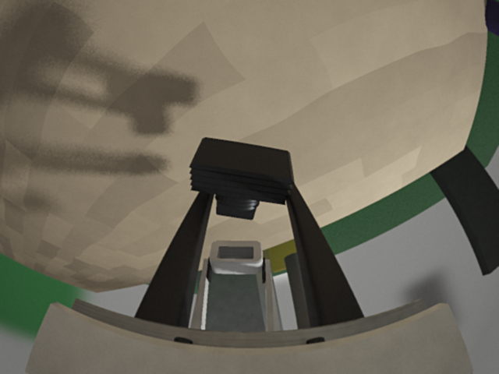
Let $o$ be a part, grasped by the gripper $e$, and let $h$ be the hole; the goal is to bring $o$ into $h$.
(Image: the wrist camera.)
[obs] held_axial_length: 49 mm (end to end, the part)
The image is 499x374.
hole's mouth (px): (235, 252)
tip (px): (235, 211)
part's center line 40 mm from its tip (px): (242, 168)
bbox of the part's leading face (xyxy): [216, 203, 253, 220]
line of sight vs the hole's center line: 39 degrees
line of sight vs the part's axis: 38 degrees
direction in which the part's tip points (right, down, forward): [-0.16, 0.70, 0.70]
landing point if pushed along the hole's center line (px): (237, 241)
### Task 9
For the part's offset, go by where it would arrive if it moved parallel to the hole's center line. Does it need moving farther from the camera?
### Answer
No.
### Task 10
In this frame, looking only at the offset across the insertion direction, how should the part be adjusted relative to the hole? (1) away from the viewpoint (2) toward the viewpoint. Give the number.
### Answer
2
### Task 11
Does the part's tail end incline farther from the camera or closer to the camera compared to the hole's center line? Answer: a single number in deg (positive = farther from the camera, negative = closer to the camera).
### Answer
-13
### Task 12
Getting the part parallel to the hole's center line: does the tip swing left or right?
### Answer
right
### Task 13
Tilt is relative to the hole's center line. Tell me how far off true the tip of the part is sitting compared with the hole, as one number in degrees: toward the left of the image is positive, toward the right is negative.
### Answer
8°
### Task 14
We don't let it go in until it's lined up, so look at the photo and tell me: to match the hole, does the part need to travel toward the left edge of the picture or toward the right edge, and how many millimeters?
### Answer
Toward the left edge, 1.6 mm
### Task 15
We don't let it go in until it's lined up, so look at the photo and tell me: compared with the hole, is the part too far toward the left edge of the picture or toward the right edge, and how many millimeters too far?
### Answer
Toward the right edge, 1.6 mm
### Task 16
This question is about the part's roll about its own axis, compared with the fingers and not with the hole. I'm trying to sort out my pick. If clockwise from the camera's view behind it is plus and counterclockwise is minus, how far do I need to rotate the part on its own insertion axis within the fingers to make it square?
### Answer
-4°
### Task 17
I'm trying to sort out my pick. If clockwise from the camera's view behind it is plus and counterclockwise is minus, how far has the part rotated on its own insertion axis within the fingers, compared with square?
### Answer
4°
